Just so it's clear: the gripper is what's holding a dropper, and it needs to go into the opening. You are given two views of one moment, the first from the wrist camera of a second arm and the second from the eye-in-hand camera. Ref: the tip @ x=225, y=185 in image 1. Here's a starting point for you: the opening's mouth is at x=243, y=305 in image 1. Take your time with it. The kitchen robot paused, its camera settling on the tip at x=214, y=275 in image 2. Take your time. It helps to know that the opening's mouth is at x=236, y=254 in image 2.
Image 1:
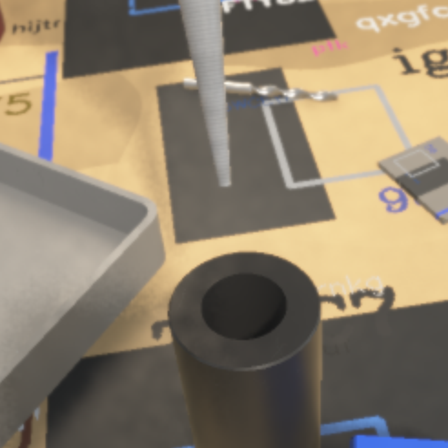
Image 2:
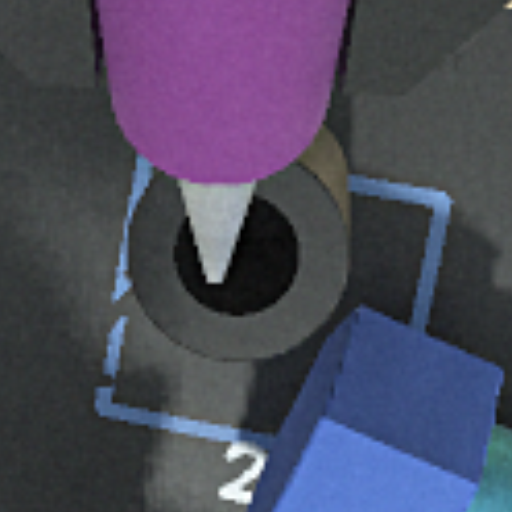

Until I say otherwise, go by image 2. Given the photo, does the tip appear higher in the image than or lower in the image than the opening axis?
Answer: Higher
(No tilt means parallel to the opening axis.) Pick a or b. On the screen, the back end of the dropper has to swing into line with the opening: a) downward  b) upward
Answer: a
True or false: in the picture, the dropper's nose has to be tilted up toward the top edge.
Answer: True
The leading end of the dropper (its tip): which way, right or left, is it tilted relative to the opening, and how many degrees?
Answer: Left, 5°
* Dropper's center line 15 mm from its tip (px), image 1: x=212, y=90
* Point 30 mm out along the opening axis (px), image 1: x=231, y=177
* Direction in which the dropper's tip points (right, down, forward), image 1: [0.14, 0.96, 0.24]
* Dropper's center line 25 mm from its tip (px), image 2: x=216, y=196
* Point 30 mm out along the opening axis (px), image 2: x=213, y=316
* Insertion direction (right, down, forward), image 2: [0.10, 0.01, 1.00]
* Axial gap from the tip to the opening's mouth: 25.9 mm
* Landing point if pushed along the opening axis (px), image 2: x=234, y=227
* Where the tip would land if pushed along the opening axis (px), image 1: x=236, y=292
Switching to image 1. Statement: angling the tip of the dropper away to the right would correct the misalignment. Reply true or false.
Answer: false
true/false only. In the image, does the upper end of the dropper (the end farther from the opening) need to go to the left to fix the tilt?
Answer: false
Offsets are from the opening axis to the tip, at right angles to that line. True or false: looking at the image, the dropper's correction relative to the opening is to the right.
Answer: True
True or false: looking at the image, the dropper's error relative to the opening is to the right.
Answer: False
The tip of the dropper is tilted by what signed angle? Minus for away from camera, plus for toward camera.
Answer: +30°
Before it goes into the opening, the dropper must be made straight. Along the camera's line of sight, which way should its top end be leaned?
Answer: Toward the camera
